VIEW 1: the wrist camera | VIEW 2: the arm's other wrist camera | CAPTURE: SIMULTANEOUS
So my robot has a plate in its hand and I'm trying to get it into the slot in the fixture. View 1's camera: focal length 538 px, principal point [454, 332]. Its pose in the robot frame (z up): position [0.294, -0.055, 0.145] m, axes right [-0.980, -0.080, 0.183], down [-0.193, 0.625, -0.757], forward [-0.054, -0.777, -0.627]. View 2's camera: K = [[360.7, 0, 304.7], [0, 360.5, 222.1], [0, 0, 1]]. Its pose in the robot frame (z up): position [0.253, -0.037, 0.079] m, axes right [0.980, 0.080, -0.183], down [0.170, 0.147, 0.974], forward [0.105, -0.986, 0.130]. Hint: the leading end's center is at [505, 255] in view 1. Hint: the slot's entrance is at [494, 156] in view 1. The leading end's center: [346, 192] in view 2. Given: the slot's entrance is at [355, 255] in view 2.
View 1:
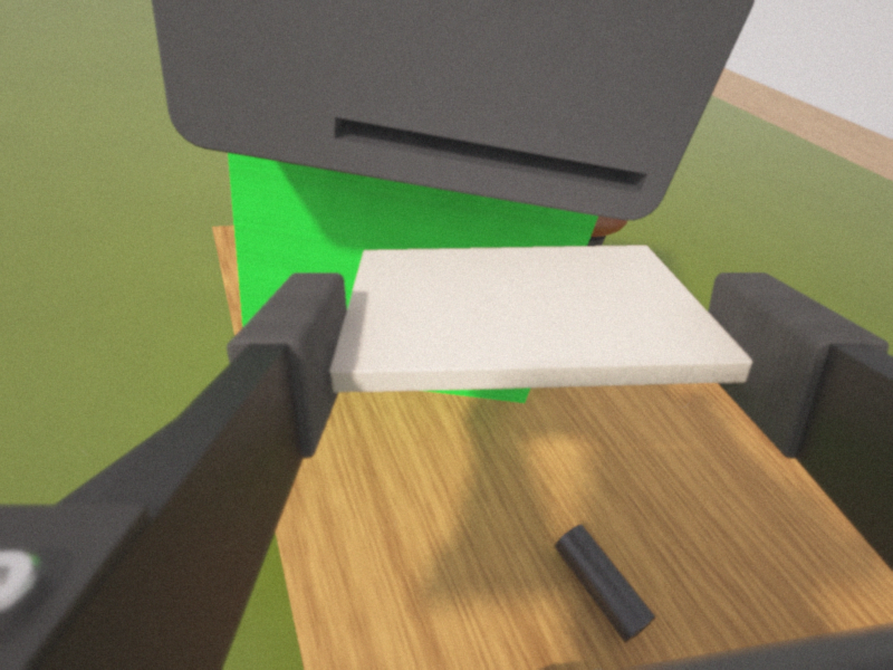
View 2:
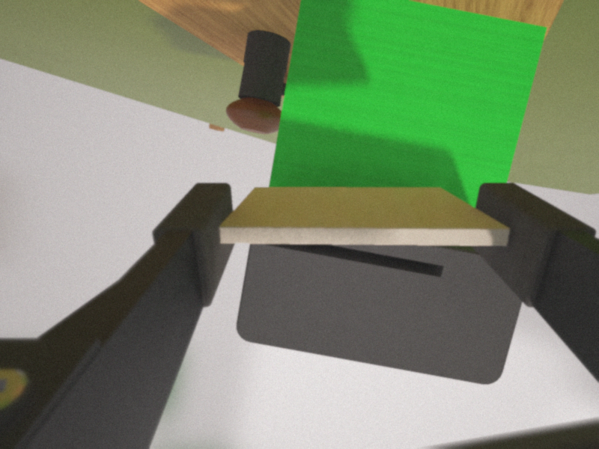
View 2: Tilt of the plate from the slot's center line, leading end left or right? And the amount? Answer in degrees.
Right, 2 degrees
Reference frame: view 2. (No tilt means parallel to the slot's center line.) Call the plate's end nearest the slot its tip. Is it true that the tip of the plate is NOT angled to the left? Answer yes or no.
yes
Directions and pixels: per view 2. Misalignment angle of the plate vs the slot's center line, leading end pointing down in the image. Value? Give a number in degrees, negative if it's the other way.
-9
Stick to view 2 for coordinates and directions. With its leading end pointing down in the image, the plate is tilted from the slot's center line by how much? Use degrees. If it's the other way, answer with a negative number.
-9
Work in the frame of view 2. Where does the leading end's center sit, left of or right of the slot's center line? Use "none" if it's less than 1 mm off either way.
Left
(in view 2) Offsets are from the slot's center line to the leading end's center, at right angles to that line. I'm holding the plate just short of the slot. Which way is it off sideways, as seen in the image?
Left.
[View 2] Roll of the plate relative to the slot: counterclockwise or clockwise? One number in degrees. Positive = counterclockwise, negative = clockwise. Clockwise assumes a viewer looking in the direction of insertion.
11
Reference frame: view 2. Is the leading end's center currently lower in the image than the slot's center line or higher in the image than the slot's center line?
Higher
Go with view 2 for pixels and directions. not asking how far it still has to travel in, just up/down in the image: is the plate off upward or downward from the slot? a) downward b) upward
b
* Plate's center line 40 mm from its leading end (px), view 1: [534, 348]
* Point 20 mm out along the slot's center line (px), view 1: [502, 200]
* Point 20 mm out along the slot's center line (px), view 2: [363, 269]
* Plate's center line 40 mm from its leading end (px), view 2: [358, 225]
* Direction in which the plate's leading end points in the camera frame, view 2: [0.04, -0.28, 0.96]
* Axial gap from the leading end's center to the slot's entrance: 0.0013 m
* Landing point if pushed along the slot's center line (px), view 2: [346, 192]
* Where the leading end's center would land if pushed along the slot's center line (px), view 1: [505, 252]
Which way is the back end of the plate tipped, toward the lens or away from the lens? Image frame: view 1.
Toward the lens
